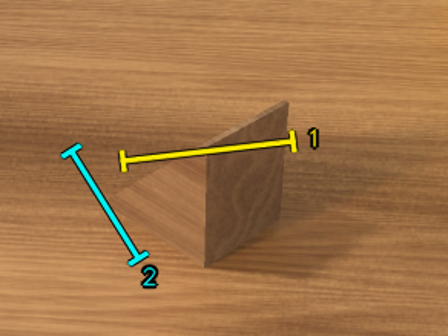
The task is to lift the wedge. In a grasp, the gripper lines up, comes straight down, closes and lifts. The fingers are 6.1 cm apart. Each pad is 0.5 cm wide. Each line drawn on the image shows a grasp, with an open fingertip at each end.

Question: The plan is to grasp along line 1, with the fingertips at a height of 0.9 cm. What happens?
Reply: It slips out as the fingers close.
